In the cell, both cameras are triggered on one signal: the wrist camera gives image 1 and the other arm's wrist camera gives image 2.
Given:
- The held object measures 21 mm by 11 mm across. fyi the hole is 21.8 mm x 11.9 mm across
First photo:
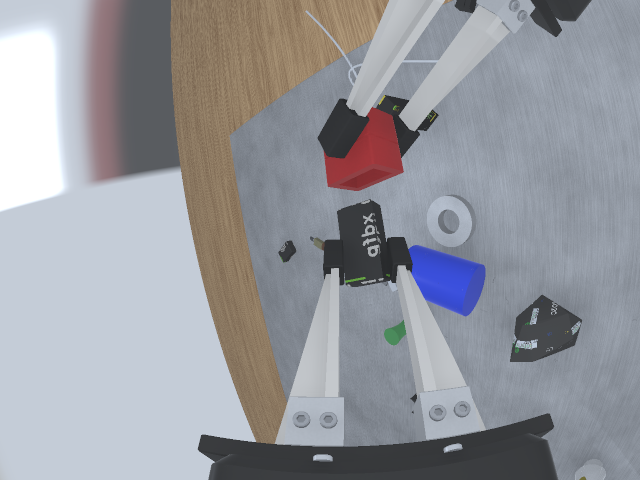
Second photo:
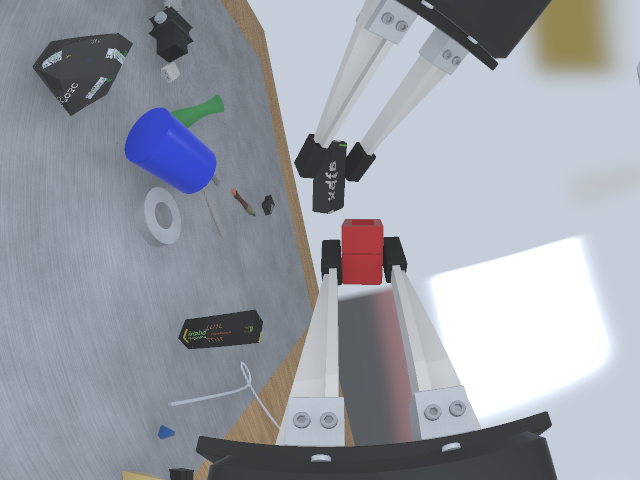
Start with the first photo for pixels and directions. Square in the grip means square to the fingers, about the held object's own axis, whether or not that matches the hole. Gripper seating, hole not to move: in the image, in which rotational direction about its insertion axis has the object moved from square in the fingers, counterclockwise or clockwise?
Counterclockwise
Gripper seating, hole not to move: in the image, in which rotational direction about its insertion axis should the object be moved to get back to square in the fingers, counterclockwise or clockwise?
Clockwise
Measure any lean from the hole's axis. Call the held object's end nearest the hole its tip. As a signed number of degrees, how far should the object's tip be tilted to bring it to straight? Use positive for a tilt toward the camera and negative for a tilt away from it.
+7°
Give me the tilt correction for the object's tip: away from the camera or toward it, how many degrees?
Toward the camera, 7°
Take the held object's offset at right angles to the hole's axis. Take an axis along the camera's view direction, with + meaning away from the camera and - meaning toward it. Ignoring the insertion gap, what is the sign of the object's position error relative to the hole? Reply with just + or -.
+
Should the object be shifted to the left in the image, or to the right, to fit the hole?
It should be shifted to the right.
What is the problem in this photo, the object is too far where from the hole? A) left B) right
A
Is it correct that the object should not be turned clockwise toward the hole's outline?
Yes
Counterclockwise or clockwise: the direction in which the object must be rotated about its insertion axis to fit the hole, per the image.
counterclockwise
